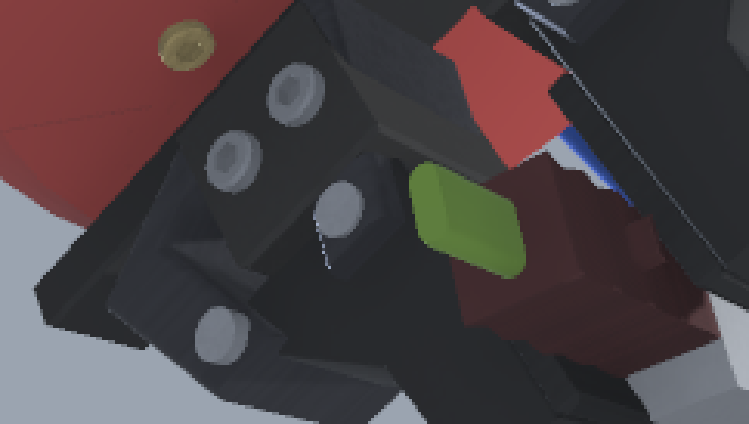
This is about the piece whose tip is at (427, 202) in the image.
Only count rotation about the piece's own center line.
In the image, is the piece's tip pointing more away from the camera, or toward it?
Toward

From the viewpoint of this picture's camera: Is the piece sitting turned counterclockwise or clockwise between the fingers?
Clockwise

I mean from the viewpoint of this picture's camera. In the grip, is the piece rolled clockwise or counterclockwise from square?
Clockwise
